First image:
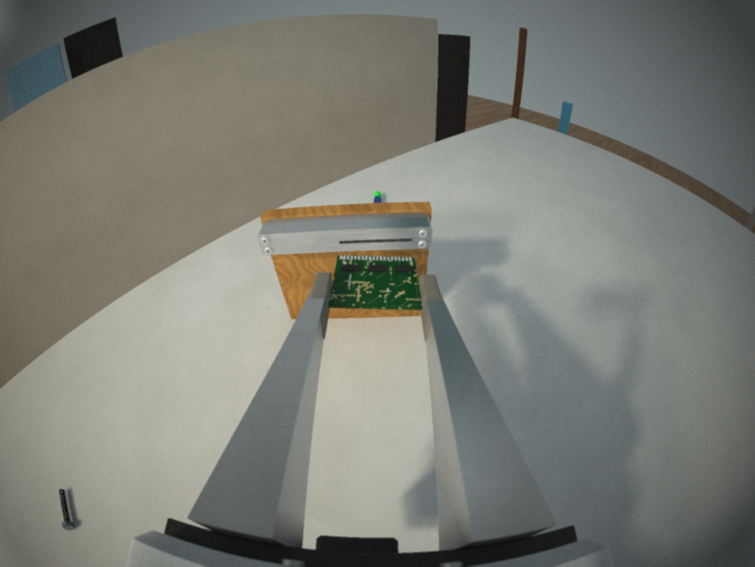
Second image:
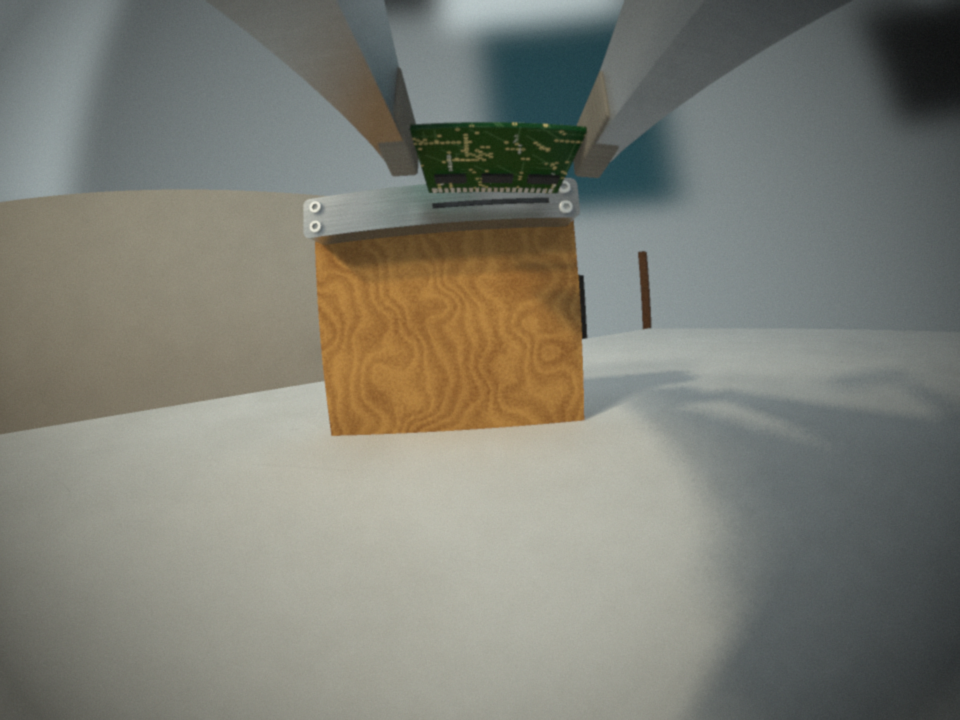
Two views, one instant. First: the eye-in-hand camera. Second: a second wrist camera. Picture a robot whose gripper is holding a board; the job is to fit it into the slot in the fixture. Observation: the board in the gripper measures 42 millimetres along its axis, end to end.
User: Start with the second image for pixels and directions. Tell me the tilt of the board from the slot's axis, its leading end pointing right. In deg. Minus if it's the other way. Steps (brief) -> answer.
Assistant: Leading end at x=493, y=190
30 mm back along its center line: x=497, y=147
If it were straight, that would be at x=499, y=156
The difference has a component of 4.0 px left
At about 3.82 px/mm, that's 4.0 / 3.82 = 1.0 mm
Its back end leans asin(1.0 / 30) = 2° that way, so its leading end points right
Final answer: 2
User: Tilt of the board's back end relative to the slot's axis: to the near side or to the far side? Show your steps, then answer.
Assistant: Leading end at x=493, y=190
30 mm back along its center line: x=497, y=147
If it were straight, that would be at x=499, y=156
The difference has a component of 9.2 px to the far side
At about 3.37 px/mm, that's 9.2 / 3.37 = 2.7 mm
Its back end leans asin(2.7 / 30) = 5° that way, so its leading end points to the near side
Final answer: far side
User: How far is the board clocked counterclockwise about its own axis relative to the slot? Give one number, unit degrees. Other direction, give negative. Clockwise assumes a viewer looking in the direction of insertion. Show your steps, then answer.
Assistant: Across its leading end, its midline runs from x=429, y=191 to x=556, y=191
Matched to the slot, that would run from x=429, y=194 to x=556, y=188
So it's rolled about 3° clockwise
Final answer: -3
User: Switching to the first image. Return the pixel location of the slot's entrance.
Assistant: x=375, y=241
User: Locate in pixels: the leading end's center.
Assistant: x=376, y=257
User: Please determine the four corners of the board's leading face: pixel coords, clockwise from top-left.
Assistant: x=338, y=255, x=414, y=257, x=414, y=259, x=338, y=257
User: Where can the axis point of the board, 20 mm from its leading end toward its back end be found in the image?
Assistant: x=375, y=278
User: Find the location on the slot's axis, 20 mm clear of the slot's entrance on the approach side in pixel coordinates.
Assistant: x=376, y=262
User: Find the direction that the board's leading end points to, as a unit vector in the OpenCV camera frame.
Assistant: [0.01, -0.61, 0.79]
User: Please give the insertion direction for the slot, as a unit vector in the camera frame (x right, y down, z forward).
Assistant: [0.00, -0.68, 0.73]
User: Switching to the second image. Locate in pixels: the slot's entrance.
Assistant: x=491, y=202
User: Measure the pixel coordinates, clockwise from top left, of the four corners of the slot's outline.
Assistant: x=432, y=203, x=548, y=197, x=549, y=202, x=432, y=208
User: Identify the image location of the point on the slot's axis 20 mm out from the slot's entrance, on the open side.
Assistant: x=494, y=185
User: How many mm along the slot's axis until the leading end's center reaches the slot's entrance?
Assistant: 15.0 mm
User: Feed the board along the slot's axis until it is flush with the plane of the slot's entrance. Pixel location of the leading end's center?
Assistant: x=491, y=202
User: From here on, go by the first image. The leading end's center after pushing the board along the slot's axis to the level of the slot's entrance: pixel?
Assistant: x=375, y=241
